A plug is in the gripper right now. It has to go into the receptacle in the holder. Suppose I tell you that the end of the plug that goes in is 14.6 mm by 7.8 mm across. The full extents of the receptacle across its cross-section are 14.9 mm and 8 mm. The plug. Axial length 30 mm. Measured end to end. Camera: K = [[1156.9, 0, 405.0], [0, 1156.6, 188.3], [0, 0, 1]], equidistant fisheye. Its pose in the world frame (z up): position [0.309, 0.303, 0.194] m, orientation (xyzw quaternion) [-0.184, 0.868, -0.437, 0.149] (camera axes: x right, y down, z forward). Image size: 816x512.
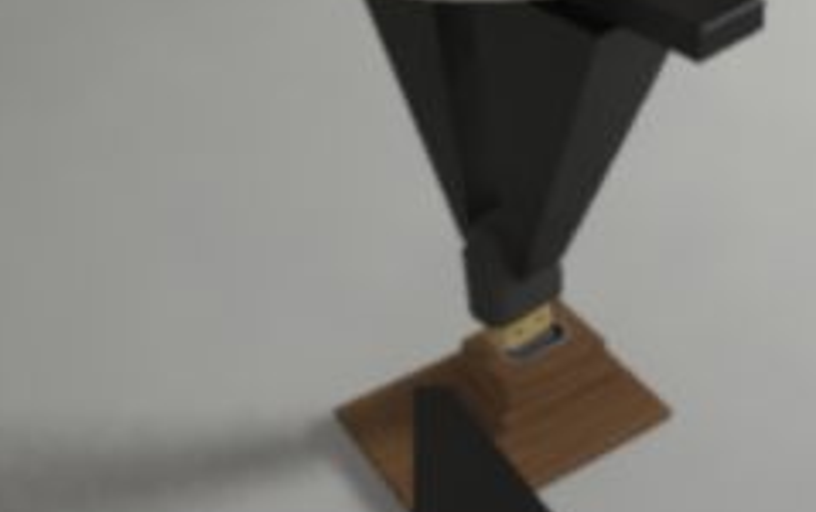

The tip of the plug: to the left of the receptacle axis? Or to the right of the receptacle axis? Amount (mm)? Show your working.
Bottom at (519, 330), receptacle at (532, 338)
Gap along the axis ≈ 6.8 mm
Pushed straight in, it lands at (520, 353)
Its miss has a component of 12.5 px to the left
Scale that way ≈ 4.48 px/mm
Offset = 12.5 / 4.48 = 2.8 mm
So: left, 2.8 mm

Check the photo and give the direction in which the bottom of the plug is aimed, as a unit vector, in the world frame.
[-0.05, 0.04, -1.00]

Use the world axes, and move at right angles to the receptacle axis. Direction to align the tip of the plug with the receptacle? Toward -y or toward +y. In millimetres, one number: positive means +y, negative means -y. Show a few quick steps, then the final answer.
Move to the right ≈ 2.8 mm, along [-0.91, -0.41, 0.00]
Move further from the camera ≈ 4.6 mm, along [0.41, -0.91, 0.00]
y: 2.8 × -0.41 + 4.6 × -0.91 = -5.3 mm
So: -5.3

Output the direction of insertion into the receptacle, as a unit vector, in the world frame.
[0.00, 0.00, -1.00]

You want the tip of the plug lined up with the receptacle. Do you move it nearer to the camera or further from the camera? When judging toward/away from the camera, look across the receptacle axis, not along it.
further

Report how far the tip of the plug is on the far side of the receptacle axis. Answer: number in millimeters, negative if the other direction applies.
-4.6

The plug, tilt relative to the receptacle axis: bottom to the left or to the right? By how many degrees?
right, 2°

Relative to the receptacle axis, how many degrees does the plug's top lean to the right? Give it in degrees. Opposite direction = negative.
-2

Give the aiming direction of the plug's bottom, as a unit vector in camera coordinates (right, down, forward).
[0.13, 0.84, 0.52]

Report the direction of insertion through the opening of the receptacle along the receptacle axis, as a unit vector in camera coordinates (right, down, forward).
[0.10, 0.81, 0.57]

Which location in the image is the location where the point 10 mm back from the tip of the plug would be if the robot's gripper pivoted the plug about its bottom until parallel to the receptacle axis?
(517, 295)
